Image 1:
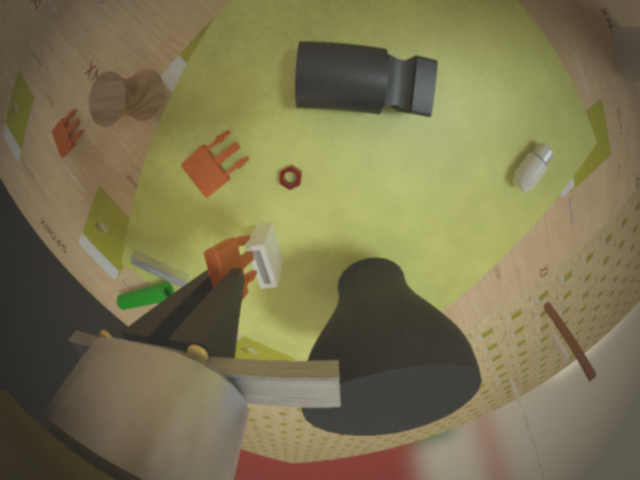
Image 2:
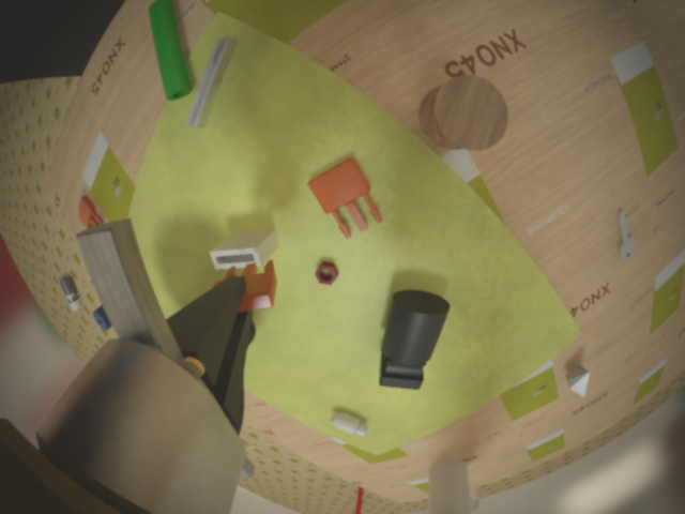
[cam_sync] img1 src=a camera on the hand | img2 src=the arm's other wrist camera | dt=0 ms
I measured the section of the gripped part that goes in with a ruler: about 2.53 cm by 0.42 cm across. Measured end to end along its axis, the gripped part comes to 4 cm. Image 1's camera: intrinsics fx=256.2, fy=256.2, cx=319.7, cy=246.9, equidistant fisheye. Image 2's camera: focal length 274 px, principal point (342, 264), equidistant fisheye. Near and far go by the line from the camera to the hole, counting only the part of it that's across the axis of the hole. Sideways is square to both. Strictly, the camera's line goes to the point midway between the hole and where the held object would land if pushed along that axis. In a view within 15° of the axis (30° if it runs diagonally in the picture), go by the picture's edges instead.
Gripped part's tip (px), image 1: (250, 254)
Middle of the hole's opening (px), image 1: (262, 267)
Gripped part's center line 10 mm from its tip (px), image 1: (243, 260)
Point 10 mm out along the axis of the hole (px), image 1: (258, 278)
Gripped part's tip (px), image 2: (252, 266)
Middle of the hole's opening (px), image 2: (234, 259)
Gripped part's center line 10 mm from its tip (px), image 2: (248, 274)
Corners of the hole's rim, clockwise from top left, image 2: (215, 256), (252, 253), (255, 261), (217, 264)
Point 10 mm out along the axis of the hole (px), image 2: (226, 267)
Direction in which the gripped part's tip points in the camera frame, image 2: [-0.14, -0.38, 0.92]
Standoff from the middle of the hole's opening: 1.1 cm
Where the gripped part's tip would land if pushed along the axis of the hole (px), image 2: (260, 257)
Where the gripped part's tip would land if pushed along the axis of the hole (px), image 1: (254, 244)
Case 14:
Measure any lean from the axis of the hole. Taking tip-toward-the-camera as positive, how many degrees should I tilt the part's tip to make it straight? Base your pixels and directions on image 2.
15 degrees
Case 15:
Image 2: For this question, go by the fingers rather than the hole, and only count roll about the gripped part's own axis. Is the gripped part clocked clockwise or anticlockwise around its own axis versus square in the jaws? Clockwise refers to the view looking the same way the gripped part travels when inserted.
Anticlockwise
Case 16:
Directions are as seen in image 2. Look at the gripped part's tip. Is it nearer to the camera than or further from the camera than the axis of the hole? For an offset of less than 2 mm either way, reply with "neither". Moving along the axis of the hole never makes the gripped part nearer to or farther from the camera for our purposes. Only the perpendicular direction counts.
Nearer
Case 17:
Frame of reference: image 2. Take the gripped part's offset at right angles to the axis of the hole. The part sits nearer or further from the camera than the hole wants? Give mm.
Nearer, 14 mm.
